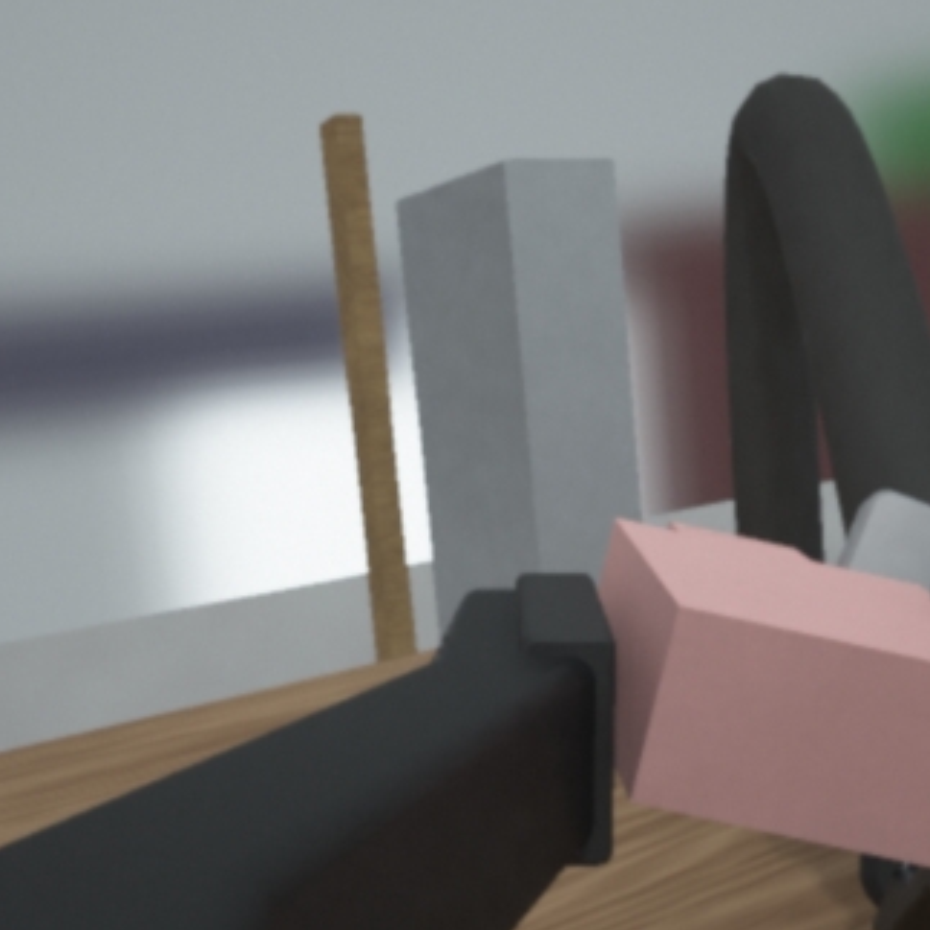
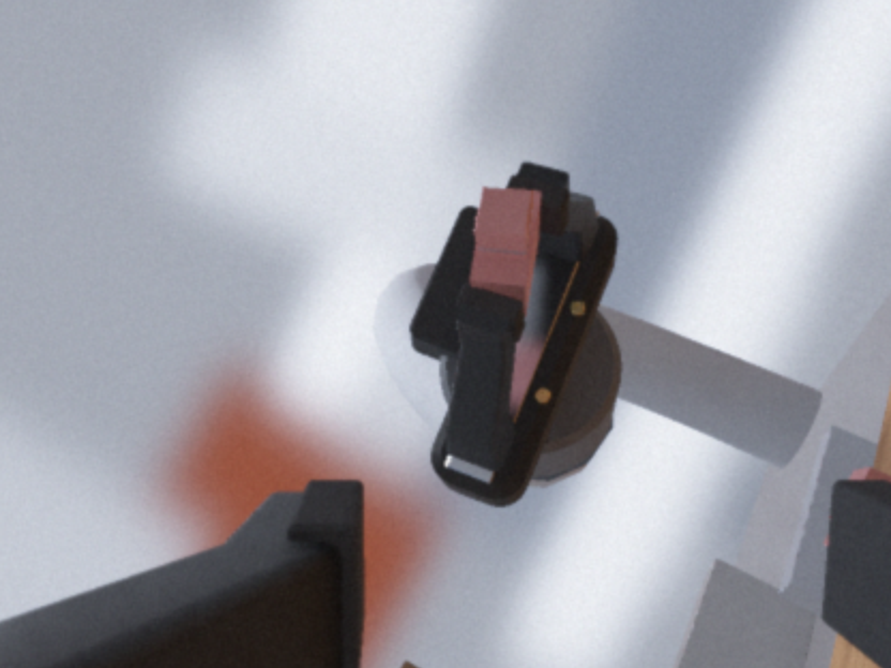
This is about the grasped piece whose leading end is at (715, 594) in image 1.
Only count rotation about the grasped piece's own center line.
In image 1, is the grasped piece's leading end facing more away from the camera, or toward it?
away

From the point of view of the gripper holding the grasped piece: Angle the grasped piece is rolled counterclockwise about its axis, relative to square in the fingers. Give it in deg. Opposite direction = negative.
-13

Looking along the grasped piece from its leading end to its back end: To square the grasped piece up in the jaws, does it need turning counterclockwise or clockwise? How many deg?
13° clockwise
